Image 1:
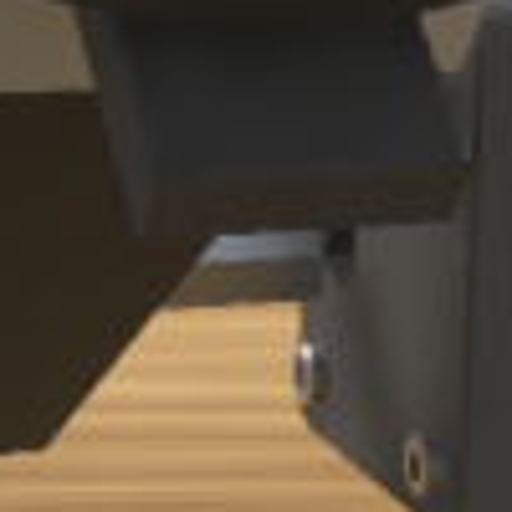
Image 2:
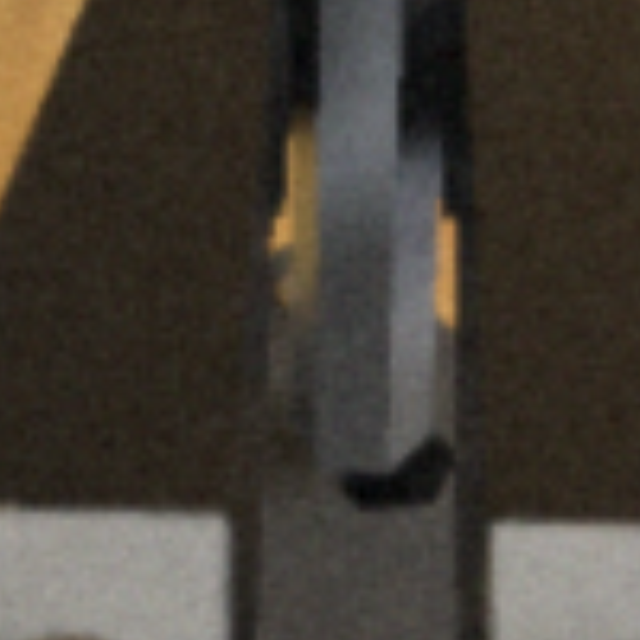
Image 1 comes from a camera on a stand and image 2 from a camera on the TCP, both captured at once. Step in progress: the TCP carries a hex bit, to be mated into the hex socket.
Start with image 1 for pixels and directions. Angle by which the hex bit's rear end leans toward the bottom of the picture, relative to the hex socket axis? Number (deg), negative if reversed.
0
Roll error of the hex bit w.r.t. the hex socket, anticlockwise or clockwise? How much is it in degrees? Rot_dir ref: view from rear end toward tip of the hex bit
Clockwise, 16°
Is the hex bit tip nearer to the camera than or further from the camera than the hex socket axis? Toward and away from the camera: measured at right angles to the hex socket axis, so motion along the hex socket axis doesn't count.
Nearer
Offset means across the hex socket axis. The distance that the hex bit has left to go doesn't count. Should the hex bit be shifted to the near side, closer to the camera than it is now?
No
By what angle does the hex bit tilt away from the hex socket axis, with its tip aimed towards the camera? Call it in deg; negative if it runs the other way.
0
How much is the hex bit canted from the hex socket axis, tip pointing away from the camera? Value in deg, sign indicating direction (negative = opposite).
0
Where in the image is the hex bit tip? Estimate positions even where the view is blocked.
[311, 254]
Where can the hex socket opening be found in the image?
[340, 239]
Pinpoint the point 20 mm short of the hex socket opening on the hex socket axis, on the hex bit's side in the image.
[92, 254]
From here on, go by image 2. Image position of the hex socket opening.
[387, 459]
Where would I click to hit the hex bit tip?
[360, 429]
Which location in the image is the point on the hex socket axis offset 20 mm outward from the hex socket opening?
[395, 208]
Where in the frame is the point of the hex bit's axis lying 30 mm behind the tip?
[367, 29]
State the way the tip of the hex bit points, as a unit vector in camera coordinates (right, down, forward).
[0.00, 0.80, 0.61]
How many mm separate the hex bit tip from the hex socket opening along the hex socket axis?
2.8 mm
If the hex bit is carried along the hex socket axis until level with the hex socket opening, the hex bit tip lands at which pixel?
[359, 462]
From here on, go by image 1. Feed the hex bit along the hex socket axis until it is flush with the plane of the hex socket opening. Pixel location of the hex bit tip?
[346, 252]
